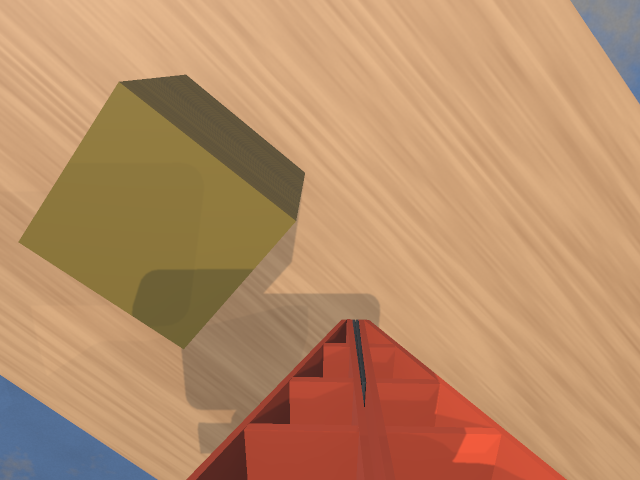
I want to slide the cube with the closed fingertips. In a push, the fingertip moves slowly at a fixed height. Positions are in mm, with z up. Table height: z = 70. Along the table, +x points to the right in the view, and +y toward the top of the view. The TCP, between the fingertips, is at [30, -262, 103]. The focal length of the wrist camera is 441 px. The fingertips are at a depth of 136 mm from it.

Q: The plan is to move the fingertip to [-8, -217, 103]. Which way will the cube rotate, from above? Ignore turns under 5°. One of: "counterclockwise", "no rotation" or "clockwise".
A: counterclockwise

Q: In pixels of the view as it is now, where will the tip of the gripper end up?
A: [217, 197]

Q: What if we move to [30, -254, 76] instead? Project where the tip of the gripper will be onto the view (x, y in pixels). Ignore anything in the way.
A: [350, 275]

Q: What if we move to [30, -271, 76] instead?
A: [349, 318]

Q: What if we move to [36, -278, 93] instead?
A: [368, 361]

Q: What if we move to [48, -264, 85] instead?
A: [402, 312]

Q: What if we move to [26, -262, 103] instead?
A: [342, 337]
